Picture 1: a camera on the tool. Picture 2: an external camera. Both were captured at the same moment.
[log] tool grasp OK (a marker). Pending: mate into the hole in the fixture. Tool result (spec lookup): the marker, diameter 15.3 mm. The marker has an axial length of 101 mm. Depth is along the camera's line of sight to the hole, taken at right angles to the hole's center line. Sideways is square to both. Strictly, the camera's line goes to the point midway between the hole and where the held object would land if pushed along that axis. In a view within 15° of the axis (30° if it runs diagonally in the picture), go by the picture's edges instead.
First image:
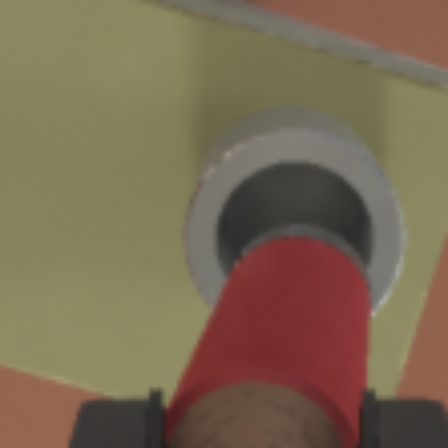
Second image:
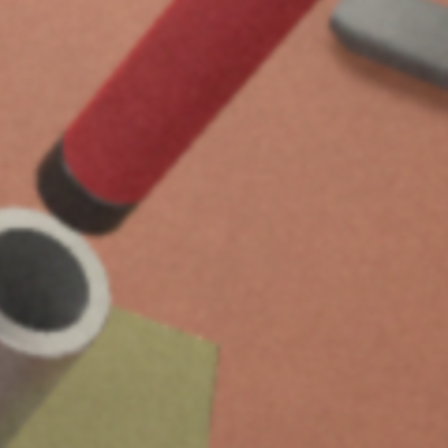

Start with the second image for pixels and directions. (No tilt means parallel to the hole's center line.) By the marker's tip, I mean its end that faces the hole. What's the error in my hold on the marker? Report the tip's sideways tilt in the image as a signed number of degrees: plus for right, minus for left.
-2°
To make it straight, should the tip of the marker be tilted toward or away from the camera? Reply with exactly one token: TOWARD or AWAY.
AWAY
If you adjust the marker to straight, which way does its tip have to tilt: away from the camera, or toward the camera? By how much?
Away from the camera, 3 degrees
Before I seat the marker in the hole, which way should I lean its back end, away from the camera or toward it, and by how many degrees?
Toward the camera, by 3 degrees.
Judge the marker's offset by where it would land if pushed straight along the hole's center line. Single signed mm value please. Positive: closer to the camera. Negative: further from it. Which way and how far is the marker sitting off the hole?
-2
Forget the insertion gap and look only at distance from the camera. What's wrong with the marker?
Too far from the camera.
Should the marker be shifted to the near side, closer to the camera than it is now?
Yes
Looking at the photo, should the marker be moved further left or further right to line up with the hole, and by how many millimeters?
Further right, 2 mm
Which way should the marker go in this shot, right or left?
It should go right.
